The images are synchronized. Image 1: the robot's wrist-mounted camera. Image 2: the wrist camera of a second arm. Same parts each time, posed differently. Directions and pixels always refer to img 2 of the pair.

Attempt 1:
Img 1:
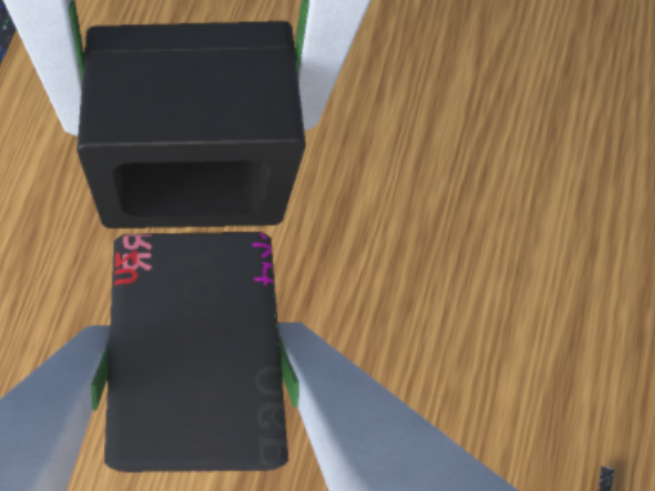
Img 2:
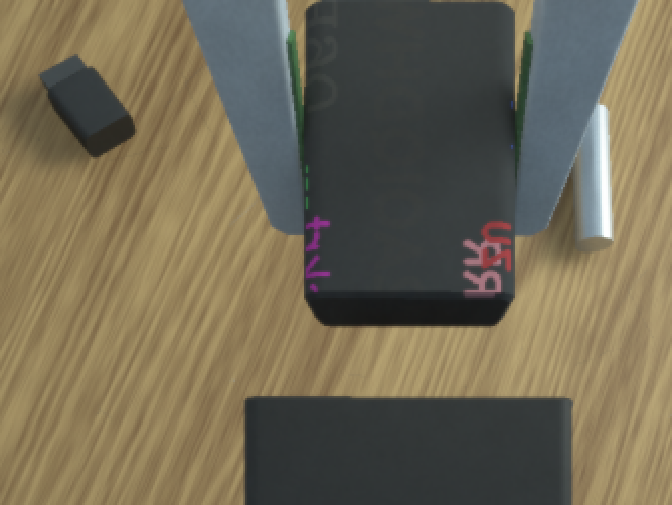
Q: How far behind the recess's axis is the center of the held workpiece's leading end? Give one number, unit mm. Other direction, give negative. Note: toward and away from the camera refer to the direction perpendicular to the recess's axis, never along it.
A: 0
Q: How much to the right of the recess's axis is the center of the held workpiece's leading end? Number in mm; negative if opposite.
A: 0
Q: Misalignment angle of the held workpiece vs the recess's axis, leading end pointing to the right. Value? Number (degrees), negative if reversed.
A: 0.0
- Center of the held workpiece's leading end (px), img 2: (409, 313)

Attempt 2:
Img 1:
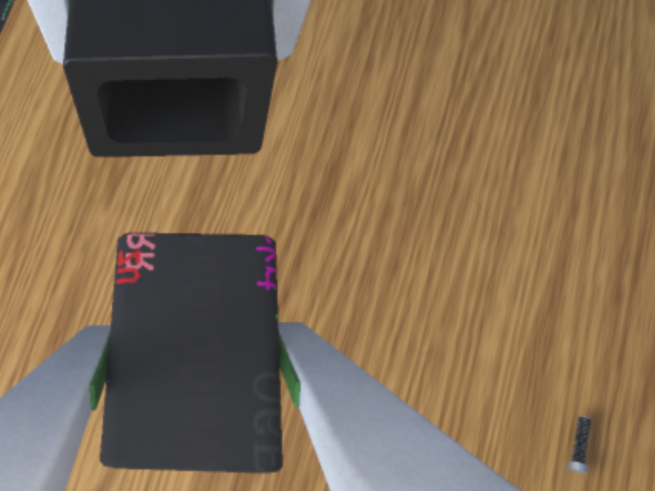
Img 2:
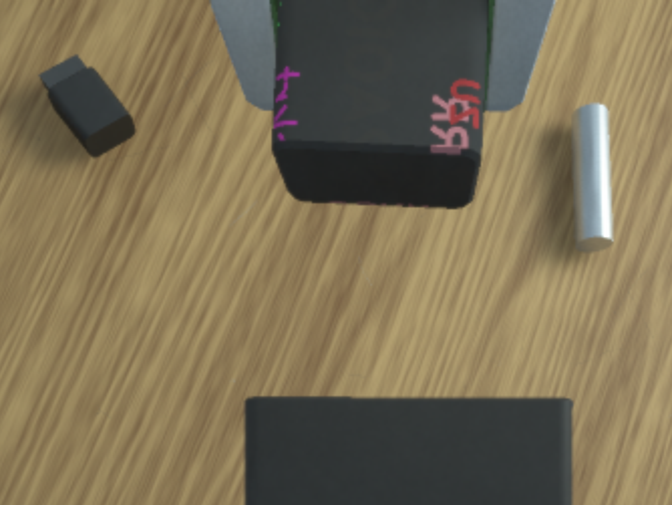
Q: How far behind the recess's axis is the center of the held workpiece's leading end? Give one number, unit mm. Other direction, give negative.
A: 0
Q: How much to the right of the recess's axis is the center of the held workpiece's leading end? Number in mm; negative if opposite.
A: -6
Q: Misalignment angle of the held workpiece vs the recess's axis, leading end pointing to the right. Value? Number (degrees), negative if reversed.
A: -2.4
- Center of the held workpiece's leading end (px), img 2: (378, 181)

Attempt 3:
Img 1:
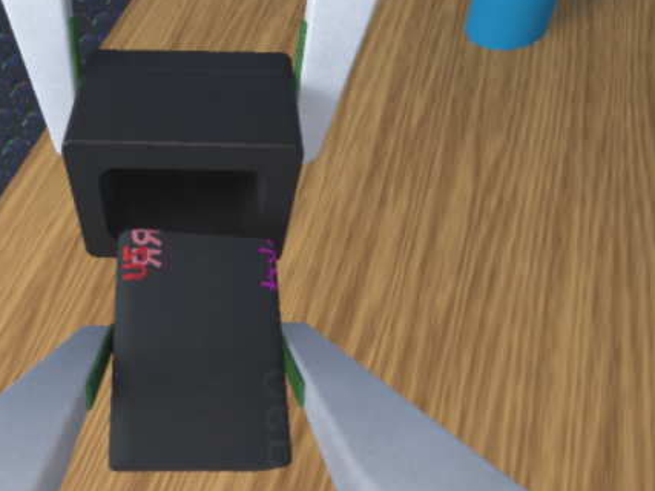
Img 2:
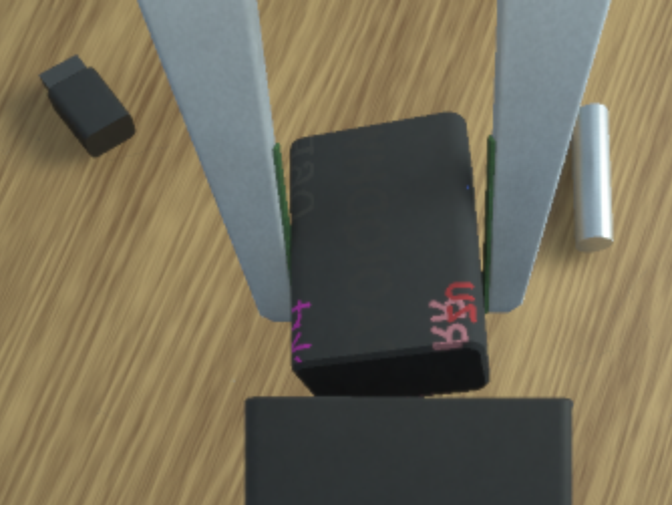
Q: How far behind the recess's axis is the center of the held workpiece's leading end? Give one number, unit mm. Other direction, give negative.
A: 8
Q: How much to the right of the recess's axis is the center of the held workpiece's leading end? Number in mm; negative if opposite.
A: -3
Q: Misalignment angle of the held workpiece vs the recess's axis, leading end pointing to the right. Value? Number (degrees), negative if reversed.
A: 2.8
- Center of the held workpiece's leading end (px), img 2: (394, 380)

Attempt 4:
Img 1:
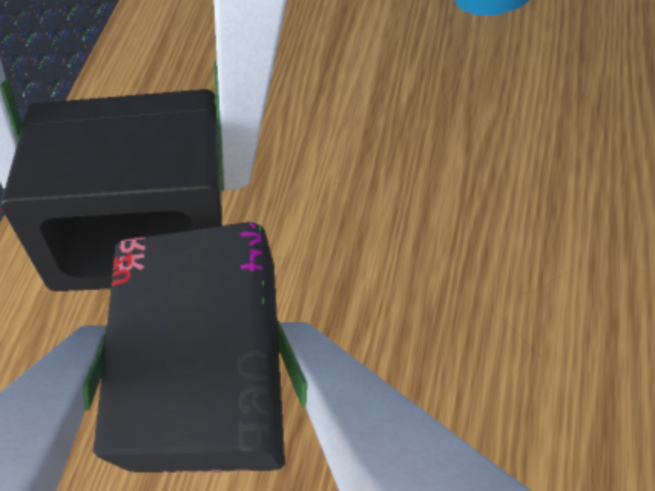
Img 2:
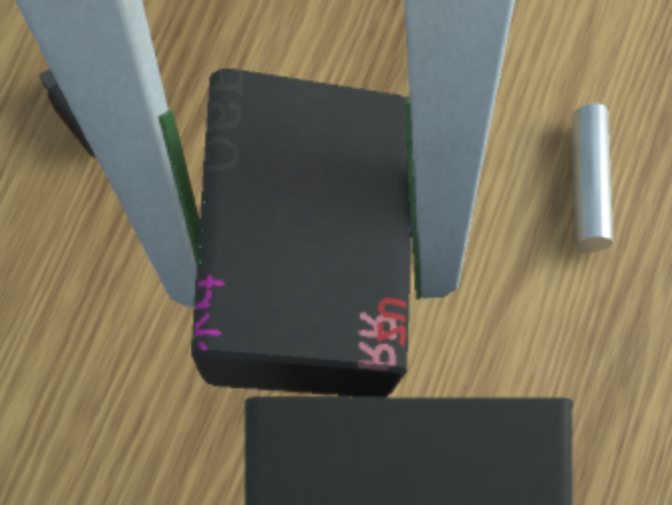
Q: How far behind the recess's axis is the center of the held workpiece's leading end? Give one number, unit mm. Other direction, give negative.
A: 0
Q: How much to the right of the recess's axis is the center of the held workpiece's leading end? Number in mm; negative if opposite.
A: -19
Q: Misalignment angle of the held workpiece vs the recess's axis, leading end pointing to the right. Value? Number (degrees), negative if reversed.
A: -2.2
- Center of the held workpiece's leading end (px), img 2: (300, 379)

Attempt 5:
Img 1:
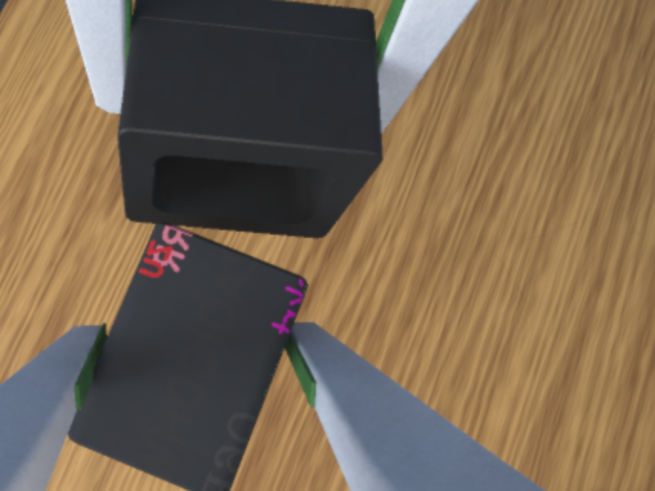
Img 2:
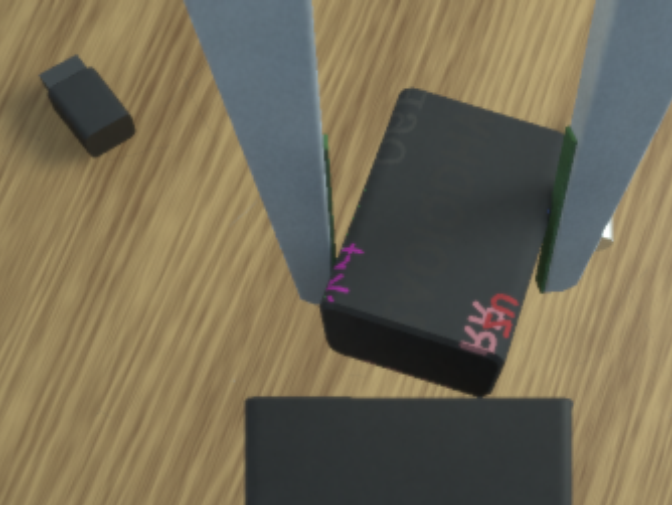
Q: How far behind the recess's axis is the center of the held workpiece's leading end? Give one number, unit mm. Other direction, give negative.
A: 9
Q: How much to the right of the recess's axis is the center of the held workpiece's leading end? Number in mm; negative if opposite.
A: 0
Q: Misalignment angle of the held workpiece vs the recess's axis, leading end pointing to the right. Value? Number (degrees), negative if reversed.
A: -17.5
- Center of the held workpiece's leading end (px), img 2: (408, 356)

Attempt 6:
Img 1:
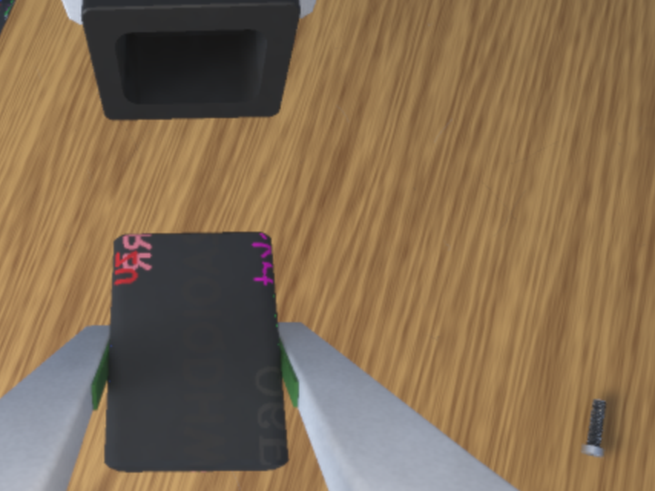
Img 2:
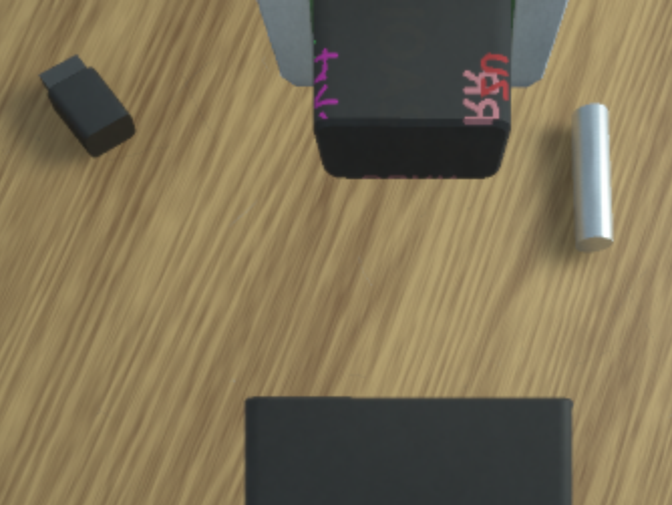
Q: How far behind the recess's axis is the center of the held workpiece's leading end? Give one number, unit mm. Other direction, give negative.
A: 7
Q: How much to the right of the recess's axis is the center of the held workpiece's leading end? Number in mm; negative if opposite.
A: 0
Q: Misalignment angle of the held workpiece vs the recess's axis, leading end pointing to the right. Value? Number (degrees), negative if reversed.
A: 0.0
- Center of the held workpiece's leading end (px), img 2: (411, 154)
